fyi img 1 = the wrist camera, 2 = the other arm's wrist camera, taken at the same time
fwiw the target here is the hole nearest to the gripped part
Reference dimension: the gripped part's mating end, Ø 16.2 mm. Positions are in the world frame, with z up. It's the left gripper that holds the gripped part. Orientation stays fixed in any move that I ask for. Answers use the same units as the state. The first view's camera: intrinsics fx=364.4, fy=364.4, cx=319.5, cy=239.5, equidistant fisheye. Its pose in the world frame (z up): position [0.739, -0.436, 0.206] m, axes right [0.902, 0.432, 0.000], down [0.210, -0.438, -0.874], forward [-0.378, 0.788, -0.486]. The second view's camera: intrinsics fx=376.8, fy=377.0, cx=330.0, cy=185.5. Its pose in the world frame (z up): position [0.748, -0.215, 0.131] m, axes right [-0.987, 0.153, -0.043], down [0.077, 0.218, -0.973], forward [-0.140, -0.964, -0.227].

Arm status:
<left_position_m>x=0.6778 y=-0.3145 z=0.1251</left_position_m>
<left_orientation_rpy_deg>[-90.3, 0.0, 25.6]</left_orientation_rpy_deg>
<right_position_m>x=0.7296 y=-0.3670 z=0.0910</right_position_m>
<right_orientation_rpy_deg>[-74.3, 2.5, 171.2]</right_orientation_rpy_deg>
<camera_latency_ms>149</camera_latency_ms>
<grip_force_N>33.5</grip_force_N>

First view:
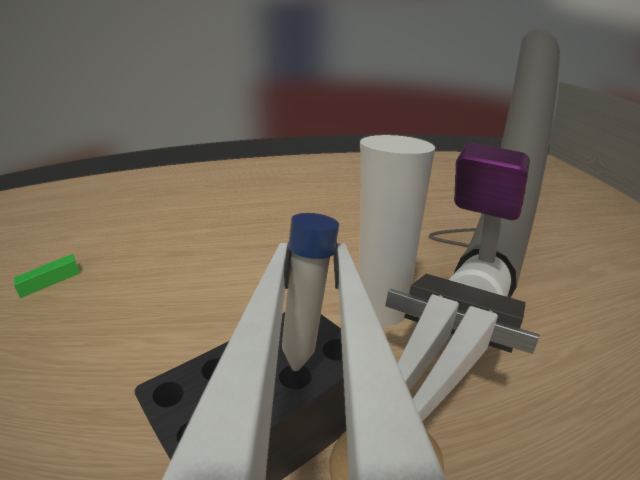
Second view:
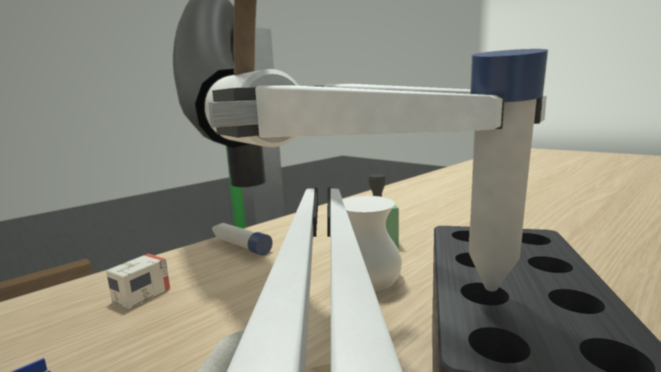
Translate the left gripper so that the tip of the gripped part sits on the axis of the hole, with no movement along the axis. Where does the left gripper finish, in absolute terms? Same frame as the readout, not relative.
x=0.6788 y=-0.3170 z=0.1251
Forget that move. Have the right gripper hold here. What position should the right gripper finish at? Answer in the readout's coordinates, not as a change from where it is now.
x=0.7296 y=-0.3670 z=0.0910
